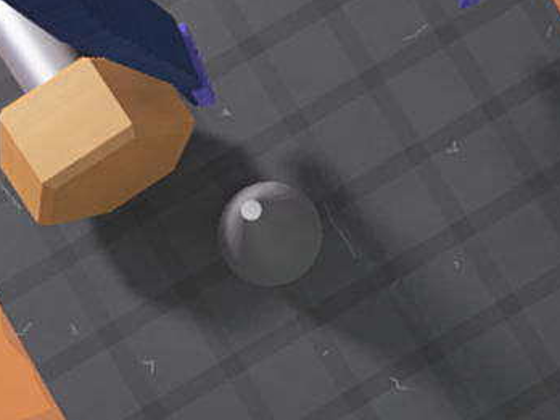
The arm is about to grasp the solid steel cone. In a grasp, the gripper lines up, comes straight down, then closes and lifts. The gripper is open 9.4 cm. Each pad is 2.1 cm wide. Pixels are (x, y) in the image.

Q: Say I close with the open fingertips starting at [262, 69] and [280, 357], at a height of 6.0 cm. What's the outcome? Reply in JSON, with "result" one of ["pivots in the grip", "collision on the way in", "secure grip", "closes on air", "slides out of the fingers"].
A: {"result": "secure grip"}
